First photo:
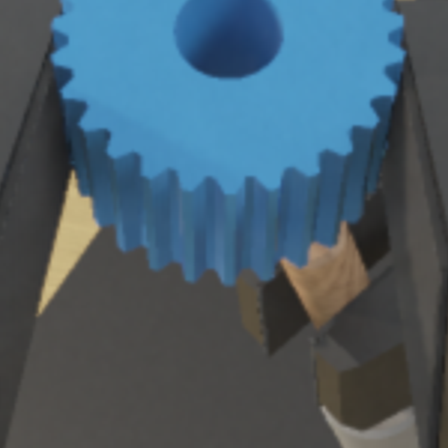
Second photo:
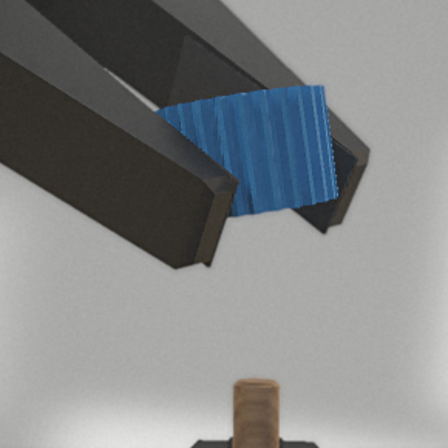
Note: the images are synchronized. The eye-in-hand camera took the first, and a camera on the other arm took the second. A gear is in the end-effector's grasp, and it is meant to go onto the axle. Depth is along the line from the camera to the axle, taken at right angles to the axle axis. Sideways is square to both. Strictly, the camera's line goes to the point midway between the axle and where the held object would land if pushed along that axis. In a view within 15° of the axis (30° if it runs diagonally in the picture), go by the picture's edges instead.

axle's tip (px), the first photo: [308, 230]
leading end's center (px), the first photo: [227, 132]
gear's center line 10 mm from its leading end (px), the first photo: [228, 61]
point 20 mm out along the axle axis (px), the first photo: [257, 117]
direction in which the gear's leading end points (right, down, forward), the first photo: [-0.04, 0.60, 0.80]
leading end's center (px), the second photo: [254, 208]
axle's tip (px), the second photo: [256, 380]
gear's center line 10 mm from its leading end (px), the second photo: [243, 130]
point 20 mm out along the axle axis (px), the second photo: [258, 225]
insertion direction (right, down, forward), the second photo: [-0.01, 1.00, 0.07]
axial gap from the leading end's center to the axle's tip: 0.022 m
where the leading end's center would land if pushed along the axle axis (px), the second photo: [252, 377]
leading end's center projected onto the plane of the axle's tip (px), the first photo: [289, 258]

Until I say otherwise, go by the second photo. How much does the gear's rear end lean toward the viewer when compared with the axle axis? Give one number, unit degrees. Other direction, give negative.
9.4

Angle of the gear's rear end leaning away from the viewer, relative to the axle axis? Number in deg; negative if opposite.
-9.4

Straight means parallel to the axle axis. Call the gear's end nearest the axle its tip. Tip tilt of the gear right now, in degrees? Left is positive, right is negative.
-9.4°

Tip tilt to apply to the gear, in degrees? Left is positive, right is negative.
+9.4°

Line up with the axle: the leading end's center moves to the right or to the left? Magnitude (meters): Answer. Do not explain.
right, 0.001 m

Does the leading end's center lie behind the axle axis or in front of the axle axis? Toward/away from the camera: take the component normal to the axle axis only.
behind
